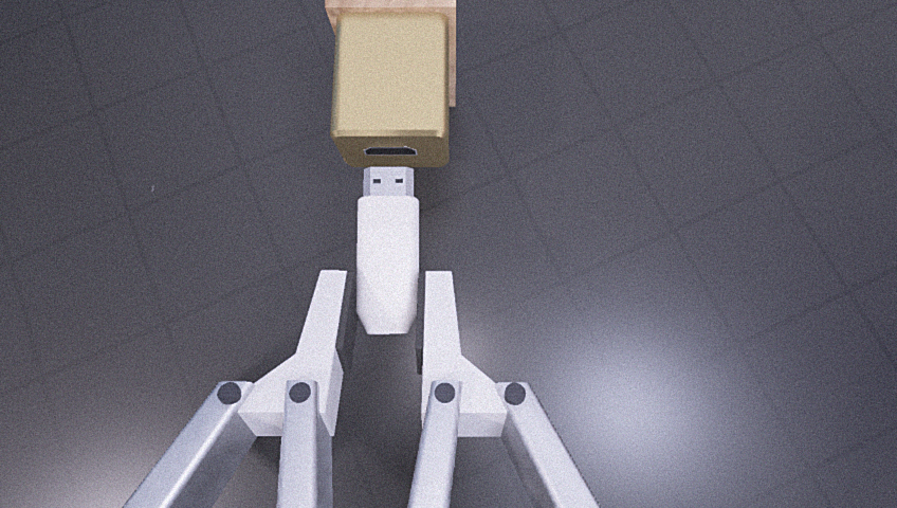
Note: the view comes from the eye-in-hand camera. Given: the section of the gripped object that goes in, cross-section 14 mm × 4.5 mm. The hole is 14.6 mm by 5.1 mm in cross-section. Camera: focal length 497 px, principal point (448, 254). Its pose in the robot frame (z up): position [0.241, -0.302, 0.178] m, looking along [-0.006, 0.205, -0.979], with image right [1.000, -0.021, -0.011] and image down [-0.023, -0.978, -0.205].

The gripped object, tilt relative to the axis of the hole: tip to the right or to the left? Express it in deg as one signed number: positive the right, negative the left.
-1
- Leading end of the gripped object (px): (388, 169)

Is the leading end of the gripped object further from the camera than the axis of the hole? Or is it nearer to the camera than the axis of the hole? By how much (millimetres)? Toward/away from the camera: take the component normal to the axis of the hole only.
2.0 mm nearer

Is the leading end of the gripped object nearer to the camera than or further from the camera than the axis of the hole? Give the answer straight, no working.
Nearer
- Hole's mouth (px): (390, 151)

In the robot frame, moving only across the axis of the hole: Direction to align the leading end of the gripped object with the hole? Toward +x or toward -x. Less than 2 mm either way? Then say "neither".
neither

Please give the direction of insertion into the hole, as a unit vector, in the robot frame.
[0.03, 1.00, 0.00]
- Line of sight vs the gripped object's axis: 71°
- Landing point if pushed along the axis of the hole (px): (389, 148)
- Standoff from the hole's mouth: 6.3 mm

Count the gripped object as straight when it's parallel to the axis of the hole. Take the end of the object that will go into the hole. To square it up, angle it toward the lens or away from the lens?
Away from the lens
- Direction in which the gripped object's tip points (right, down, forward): [-0.01, -0.99, 0.17]
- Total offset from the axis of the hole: 2.0 mm
